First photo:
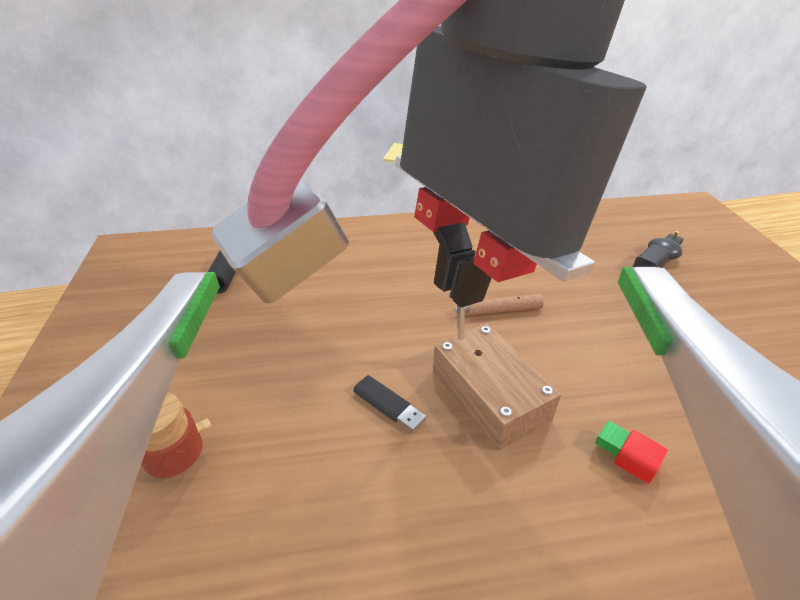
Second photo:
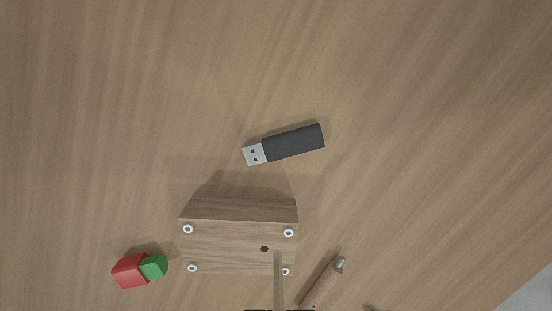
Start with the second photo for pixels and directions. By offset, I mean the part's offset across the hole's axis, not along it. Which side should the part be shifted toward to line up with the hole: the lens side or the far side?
the far side

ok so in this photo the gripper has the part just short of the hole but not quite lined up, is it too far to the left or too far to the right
too far to the right

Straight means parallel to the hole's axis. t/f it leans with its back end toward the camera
true
